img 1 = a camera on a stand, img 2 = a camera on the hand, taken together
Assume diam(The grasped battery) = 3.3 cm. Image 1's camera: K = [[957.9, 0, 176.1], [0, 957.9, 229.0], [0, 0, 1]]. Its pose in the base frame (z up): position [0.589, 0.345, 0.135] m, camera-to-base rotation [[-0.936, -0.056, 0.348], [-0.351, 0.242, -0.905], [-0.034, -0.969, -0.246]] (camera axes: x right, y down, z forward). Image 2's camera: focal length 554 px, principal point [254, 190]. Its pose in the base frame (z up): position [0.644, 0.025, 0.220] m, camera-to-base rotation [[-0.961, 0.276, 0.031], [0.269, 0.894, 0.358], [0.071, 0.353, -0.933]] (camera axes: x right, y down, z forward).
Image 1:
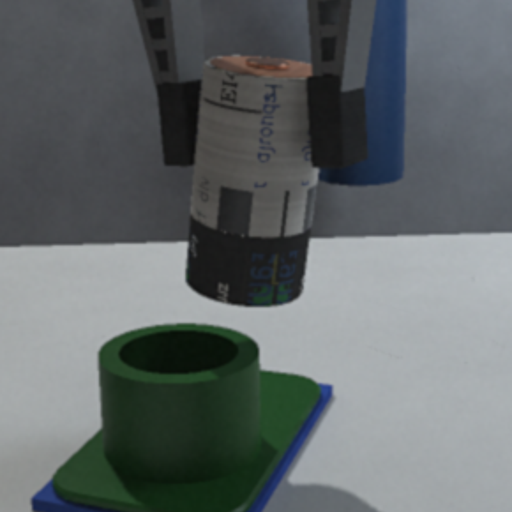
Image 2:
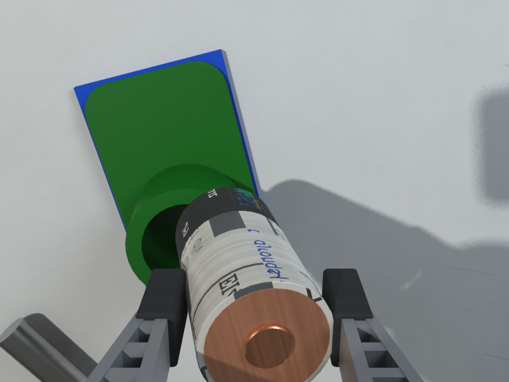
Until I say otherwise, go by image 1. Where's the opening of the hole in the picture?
[178, 350]
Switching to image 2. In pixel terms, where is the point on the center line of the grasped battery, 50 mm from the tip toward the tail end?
[257, 318]
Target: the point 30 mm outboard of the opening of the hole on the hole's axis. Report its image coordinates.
[184, 288]
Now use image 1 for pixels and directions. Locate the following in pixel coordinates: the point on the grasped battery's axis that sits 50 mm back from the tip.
[262, 108]
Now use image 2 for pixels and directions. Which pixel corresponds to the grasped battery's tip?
[225, 233]
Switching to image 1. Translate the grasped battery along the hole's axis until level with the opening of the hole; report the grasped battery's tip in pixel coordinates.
[244, 345]
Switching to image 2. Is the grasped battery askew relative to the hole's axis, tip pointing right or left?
Left
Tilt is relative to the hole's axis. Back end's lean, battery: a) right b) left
a
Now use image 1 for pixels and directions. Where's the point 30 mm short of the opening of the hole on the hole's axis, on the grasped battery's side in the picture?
[175, 248]
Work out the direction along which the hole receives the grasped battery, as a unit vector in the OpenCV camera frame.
[0.03, 0.97, 0.25]
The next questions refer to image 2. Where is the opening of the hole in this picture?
[188, 246]
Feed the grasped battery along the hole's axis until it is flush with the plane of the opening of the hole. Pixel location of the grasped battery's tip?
[224, 212]
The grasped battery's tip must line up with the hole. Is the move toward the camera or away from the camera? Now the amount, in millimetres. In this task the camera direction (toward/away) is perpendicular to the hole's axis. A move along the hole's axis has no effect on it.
Away, 14 mm
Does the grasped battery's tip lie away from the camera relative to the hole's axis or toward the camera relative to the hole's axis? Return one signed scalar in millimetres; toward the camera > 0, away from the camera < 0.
14
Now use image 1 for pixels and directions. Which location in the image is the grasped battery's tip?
[243, 284]
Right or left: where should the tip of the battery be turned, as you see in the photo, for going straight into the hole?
right
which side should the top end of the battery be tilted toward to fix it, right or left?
left
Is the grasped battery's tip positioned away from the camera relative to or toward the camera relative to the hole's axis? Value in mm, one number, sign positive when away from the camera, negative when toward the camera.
3
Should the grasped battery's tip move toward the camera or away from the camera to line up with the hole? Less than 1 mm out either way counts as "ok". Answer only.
Toward
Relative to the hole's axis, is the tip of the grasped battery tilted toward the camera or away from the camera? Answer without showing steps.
Away
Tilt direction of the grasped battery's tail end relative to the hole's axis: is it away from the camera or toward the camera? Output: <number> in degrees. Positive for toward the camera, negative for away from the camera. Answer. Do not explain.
5
